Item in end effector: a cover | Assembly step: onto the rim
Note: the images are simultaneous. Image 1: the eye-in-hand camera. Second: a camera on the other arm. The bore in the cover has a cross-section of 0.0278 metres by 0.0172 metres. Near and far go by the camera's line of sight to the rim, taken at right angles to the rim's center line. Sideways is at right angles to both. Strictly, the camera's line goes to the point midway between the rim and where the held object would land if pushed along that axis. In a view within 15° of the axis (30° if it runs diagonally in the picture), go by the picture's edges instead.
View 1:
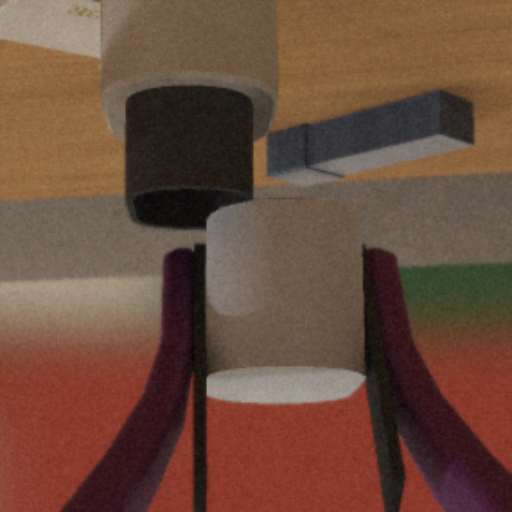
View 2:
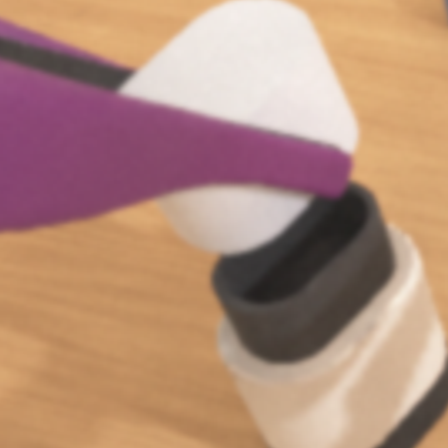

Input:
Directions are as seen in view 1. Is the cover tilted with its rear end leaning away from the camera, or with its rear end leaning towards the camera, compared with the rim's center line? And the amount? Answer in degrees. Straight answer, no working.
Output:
towards, 6°
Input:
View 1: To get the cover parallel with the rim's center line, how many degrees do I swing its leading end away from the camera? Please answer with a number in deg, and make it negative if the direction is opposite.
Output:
-6
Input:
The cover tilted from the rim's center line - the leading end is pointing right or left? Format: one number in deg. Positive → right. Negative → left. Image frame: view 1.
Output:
0
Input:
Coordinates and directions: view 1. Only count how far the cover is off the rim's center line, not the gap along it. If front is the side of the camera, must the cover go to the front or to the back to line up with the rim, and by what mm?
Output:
To the front, 7.4 mm.
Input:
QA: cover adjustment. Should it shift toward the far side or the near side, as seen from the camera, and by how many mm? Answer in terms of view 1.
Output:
Near side, 7.4 mm
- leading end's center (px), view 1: (280, 233)
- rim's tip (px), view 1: (189, 209)
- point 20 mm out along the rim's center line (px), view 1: (189, 366)
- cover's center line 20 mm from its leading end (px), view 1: (281, 381)
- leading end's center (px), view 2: (266, 171)
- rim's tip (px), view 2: (296, 241)
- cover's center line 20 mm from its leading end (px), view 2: (213, 78)
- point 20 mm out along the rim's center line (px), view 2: (254, 140)
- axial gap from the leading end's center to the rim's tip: 1.7 mm
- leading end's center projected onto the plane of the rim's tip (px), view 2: (270, 179)
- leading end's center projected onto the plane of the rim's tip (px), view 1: (280, 220)
